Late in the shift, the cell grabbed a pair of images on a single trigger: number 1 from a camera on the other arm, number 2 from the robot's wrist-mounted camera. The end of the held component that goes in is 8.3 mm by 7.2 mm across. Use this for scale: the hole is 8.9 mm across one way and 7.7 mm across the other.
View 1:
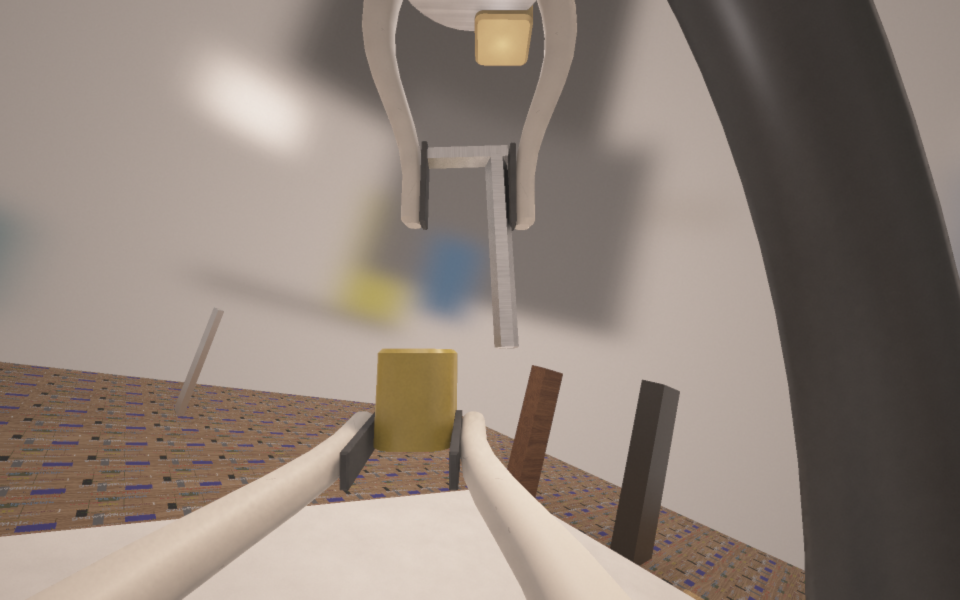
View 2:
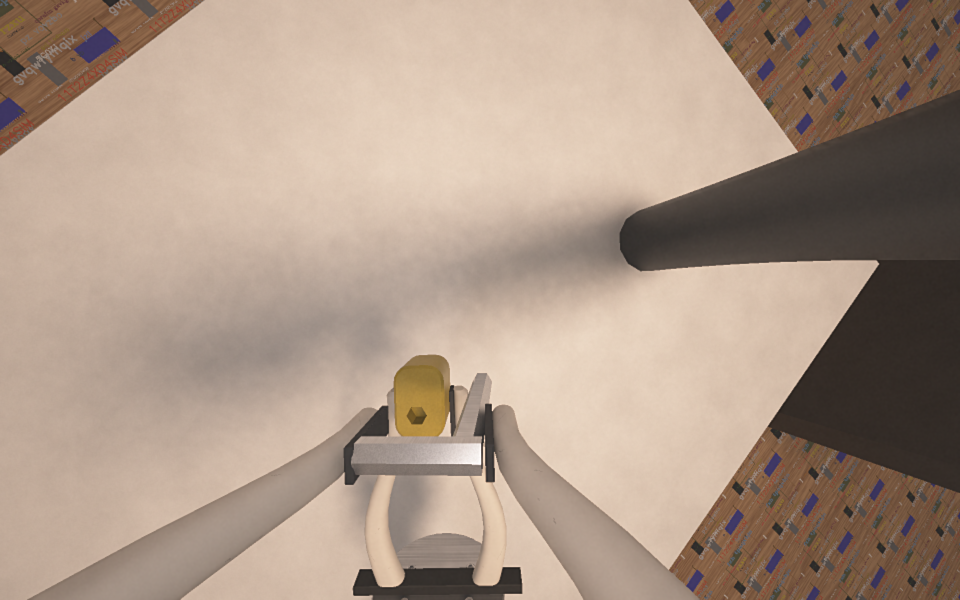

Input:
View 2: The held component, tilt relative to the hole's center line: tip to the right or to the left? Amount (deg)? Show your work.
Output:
Tip at x=482, y=381
50 mm back along its center line: x=471, y=423
If it were straight, that would be at x=480, y=425
The difference has a component of 9.2 px to the left
At about 3.5 px/mm, that's 9.2 / 3.5 = 2.6 mm
Its back end leans asin(2.6 / 50) = 3° that way, so its tip points to the right
Answer: right, 3 degrees
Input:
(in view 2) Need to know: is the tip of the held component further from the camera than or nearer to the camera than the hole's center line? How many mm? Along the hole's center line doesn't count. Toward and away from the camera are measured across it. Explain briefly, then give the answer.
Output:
View 2: tip at x=482, y=381, hole at x=416, y=415
View 1: tip at x=506, y=348, hole at x=415, y=349
Let g be the gap along the axis, d the offset away from view 2's camera, and s the offset to the right in view 2
s ≈ 22.0 mm
In view 2 it looks -24.7 mm out along the axis: 0.38 g + 0.91 d - 0.17 s = -24.7
In view 1 it looks 0.4 mm out along the axis: 1.0 g + 0.01 d + 0.01 s = 0.4
Solving: g = 0.4 mm, d = -23.2 mm
Answer: nearer, 23.2 mm
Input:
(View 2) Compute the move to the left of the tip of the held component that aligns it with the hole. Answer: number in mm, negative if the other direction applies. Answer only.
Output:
22.0
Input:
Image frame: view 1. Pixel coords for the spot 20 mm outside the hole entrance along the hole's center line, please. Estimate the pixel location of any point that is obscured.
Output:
x=417, y=282
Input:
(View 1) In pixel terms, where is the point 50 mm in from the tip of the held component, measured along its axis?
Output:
x=498, y=208
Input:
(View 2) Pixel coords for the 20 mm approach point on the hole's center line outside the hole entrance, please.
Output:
x=406, y=434
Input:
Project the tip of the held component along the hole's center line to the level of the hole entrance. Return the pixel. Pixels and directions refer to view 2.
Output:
x=482, y=381
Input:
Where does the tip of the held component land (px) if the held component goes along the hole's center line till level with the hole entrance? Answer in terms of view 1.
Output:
x=506, y=350
